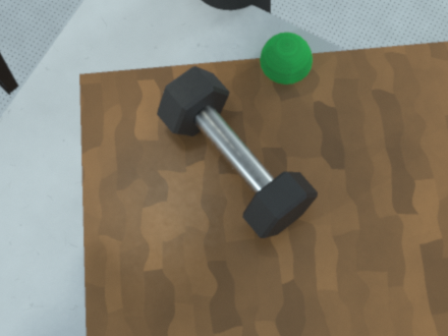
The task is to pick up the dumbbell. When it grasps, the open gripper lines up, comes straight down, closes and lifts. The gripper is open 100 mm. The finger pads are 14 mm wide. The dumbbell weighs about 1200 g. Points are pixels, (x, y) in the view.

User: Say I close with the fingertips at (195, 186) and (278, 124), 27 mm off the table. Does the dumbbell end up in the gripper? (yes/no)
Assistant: yes
